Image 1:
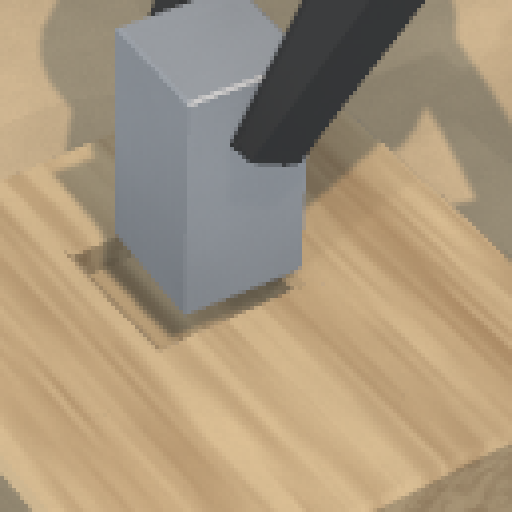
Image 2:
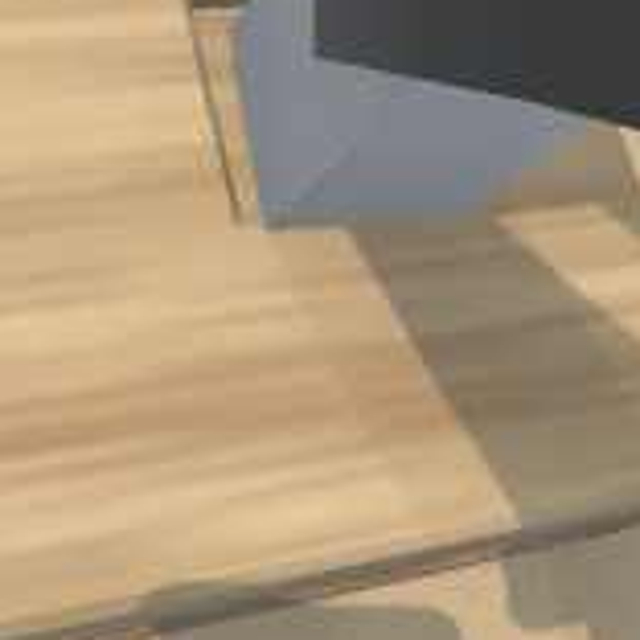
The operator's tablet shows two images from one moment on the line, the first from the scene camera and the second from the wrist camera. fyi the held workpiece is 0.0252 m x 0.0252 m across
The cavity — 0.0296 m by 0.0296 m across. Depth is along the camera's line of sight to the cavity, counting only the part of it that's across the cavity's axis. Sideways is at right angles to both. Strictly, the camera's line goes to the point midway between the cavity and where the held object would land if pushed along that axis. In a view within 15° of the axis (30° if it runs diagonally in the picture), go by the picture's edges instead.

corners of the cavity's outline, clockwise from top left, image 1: [72, 249], [202, 193], [292, 281], [160, 342]
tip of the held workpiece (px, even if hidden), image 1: [207, 253]
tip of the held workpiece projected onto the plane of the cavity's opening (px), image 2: [340, 126]
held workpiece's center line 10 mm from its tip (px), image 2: [375, 92]
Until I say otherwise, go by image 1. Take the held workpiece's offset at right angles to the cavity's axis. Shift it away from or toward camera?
Toward
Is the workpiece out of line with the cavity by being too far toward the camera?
No
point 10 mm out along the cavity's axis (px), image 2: [362, 47]
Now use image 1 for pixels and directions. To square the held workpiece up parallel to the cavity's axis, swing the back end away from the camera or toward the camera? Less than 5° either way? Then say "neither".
neither
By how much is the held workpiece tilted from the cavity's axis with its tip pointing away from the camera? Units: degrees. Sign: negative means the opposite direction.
0
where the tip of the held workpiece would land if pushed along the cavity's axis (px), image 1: [207, 254]
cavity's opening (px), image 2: [328, 82]
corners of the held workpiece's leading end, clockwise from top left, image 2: [231, 36], [407, 34], [451, 215], [267, 226]
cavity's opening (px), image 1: [182, 265]
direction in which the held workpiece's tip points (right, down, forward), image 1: [0.01, 0.77, 0.64]
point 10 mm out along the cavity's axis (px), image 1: [182, 226]
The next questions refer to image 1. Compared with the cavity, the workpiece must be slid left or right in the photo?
Left
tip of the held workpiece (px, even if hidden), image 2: [341, 125]
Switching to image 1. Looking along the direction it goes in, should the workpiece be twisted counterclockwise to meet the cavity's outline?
Yes.
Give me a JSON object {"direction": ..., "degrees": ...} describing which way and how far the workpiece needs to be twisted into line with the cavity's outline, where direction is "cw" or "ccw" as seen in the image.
{"direction": "ccw", "degrees": 3}
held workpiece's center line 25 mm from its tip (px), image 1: [210, 153]
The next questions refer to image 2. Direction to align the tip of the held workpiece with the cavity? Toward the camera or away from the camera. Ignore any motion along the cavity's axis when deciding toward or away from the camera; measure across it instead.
away
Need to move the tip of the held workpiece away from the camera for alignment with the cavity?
yes
